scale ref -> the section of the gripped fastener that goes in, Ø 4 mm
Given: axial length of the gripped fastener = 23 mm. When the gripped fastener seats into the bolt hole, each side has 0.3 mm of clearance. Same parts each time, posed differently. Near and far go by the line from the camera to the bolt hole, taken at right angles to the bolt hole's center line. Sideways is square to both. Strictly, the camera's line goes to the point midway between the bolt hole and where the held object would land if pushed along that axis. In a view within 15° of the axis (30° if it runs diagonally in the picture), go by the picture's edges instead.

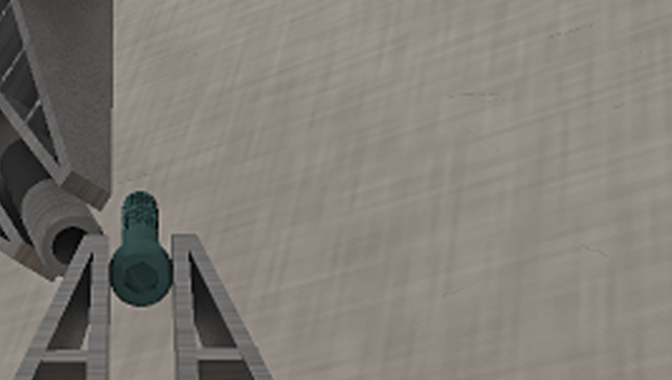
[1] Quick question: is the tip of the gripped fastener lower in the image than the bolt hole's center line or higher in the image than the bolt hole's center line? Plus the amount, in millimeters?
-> Higher, 5 mm
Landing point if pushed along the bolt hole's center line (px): (133, 197)
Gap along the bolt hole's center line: 4 mm

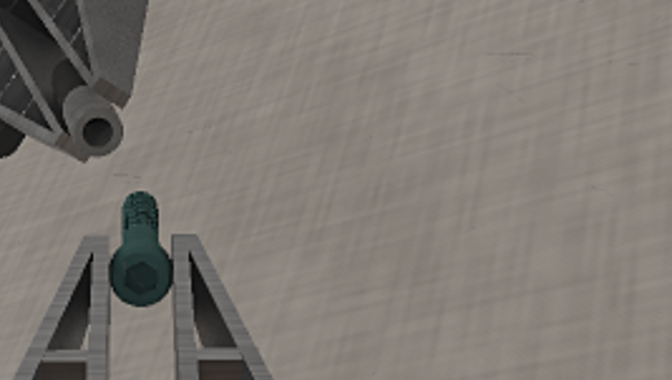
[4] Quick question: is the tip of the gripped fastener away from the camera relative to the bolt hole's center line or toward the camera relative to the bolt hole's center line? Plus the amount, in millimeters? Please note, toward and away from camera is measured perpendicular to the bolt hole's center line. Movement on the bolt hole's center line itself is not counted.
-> Toward, 7 mm
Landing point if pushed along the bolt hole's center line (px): (85, 91)
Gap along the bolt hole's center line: 57 mm

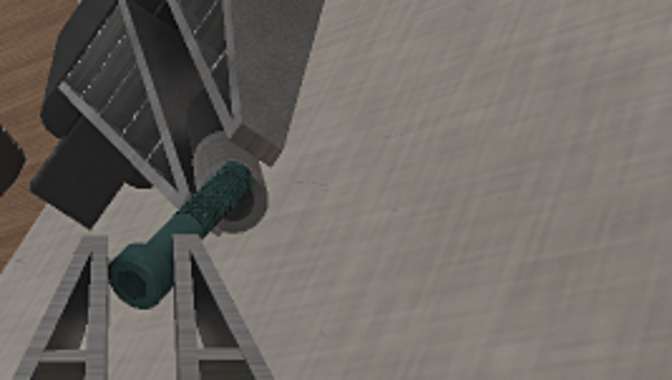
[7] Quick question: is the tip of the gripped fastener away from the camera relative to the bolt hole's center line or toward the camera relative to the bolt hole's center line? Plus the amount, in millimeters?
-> Toward, 3 mm
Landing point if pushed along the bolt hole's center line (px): (237, 173)
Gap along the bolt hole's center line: 1 mm

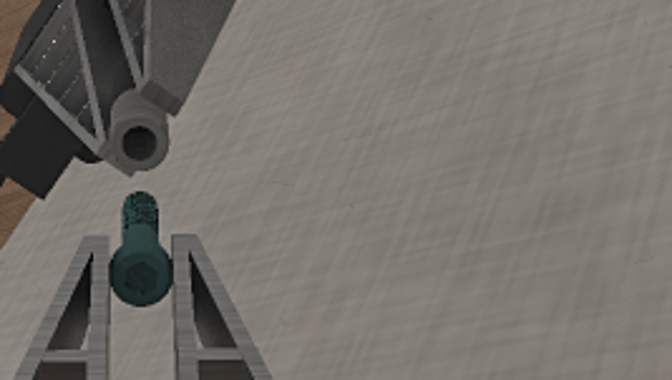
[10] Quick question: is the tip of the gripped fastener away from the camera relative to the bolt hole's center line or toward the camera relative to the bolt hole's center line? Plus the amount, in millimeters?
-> 0 mm
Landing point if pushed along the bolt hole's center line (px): (139, 143)
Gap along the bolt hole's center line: 27 mm

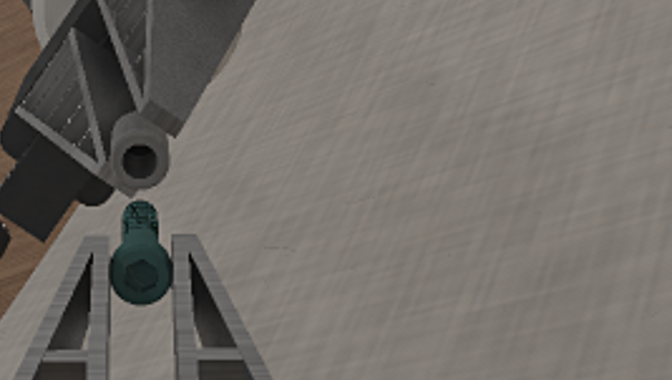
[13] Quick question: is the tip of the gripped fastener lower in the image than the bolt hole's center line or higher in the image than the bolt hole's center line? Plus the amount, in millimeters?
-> 0 mm
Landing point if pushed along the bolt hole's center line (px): (139, 162)
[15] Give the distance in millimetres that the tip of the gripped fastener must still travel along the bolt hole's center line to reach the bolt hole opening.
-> Can't tell exactly when looking along the axis: about 24 to 45 mm. A look from the side would settle it.

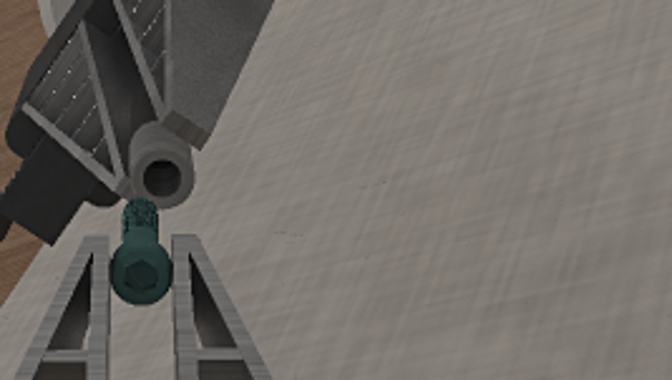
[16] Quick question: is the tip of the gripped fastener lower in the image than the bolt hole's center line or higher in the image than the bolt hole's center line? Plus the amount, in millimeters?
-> Lower, 1 mm
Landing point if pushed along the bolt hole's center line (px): (139, 188)
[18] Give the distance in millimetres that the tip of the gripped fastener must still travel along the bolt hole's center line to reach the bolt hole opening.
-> Can't tell exactly when looking along the axis: about 7 to 27 mm. A look from the side would settle it.

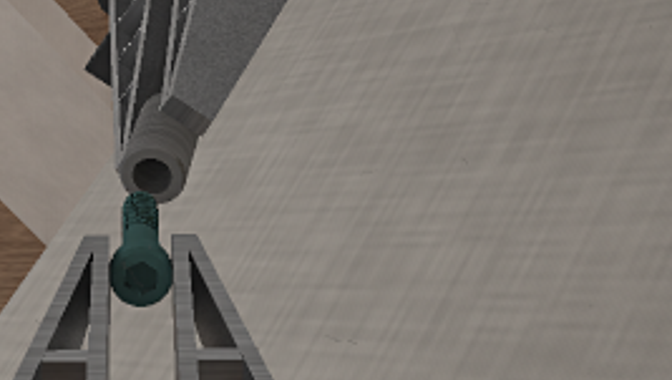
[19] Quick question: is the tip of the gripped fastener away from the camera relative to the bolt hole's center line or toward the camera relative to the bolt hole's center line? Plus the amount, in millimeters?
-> Away, 1 mm
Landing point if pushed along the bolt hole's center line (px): (148, 183)
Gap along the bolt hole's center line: 6 mm

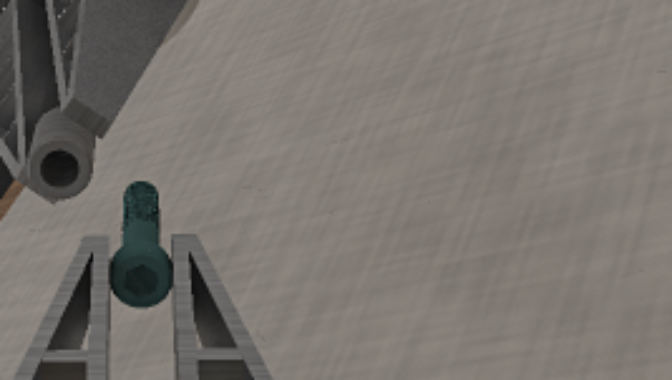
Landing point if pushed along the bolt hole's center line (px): (140, 172)
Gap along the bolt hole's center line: 9 mm
